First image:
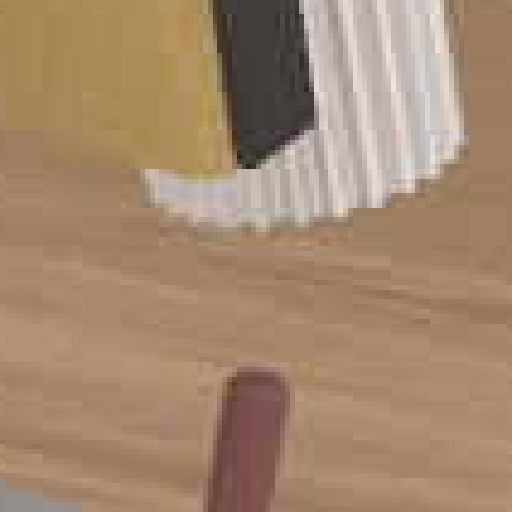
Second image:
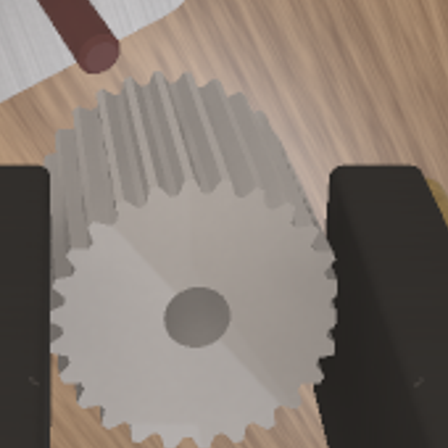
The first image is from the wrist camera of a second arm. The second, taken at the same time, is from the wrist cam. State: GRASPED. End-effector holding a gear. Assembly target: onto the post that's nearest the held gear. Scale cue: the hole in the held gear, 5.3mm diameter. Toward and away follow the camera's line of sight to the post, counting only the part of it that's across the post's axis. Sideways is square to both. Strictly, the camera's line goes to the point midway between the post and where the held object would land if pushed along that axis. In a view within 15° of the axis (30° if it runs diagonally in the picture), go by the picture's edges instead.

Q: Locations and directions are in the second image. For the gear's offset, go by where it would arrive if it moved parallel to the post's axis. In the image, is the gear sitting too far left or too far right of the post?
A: Left
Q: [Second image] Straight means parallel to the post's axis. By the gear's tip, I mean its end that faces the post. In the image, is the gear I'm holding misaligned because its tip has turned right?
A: Yes
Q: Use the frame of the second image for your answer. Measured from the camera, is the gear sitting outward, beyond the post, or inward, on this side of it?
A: Outward
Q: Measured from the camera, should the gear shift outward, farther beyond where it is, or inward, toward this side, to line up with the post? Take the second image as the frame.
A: Inward
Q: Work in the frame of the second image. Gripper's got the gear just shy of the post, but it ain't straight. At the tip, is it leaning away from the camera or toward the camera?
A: Away
